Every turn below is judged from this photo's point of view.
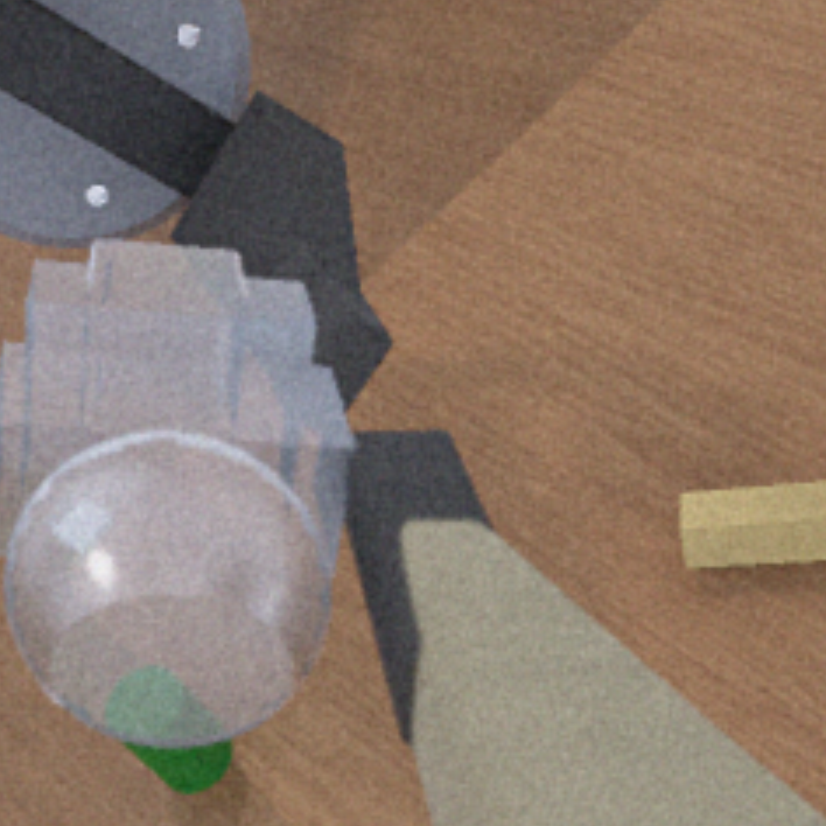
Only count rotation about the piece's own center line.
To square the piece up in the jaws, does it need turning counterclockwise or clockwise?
counterclockwise
